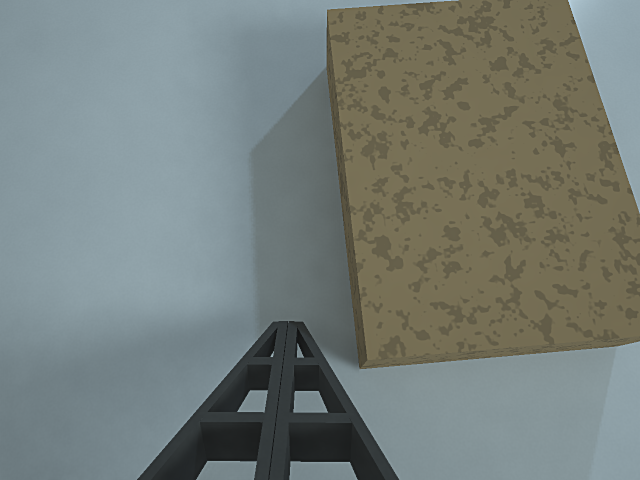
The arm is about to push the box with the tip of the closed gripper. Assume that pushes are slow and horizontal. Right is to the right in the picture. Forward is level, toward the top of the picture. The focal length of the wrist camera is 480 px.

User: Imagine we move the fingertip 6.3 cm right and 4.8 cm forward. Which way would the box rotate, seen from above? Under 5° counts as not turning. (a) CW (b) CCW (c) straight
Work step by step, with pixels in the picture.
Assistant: The push goes from (288, 328) to (486, 177).
In the picture, it goes mostly right.
The center of mass is at (467, 172). Projected to the push's height, it's at (461, 182).
The push's line passes below the center of mass.
Pushing right, below the center of mass, turns it counterclockwise.
Answer: b
